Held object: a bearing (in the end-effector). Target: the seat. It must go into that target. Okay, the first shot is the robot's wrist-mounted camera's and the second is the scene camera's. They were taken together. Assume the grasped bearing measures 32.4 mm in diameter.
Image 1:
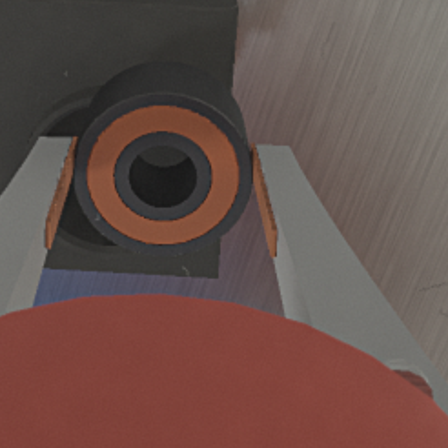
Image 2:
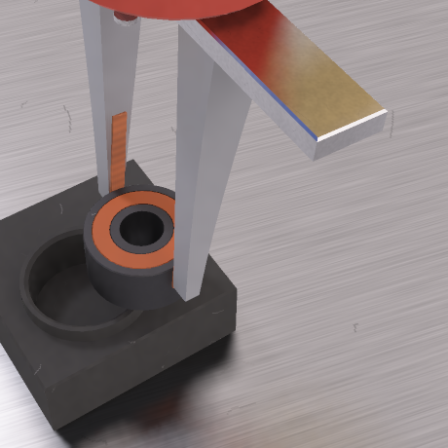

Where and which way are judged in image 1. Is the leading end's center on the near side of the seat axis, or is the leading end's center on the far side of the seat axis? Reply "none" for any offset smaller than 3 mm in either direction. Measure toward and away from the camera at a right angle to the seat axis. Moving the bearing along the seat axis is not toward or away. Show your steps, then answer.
Image 1: leading end at (163, 138), seat at (110, 179)
Image 2: leading end at (143, 263), seat at (85, 276)
Let g be the gap along the axis, d the offset away from image 1's camera, and s the offset to the right in image 1
s ≈ 10.0 mm
In image 1 it looks -9.3 mm out along the axis: 0.48 g + 0.88 d - 0.05 s = -9.3
In image 2 it looks 1.0 mm out along the axis: 0.59 g - 0.26 d - 0.77 s = 1.0
Solving: g = 8.3 mm, d = -14.5 mm
So: near side
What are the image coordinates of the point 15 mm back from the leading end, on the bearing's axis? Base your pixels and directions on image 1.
(162, 173)
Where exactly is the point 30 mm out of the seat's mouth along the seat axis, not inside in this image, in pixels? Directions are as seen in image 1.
(98, 261)
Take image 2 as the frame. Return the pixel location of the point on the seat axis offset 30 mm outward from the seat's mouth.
(75, 211)
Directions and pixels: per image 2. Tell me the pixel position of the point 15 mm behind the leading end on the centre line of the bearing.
(141, 231)
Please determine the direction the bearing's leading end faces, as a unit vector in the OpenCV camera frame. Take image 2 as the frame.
[-0.04, 0.65, 0.76]
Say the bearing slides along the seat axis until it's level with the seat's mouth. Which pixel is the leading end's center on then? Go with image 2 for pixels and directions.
(145, 279)
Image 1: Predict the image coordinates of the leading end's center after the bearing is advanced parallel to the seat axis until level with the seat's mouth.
(164, 120)
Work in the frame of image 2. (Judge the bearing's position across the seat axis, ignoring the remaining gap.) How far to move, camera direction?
4.0 mm away from the camera.
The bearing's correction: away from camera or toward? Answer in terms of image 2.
Away from the camera.
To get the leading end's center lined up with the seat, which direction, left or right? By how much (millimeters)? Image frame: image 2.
left, 17.2 mm
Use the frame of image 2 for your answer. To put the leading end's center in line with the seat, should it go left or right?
left
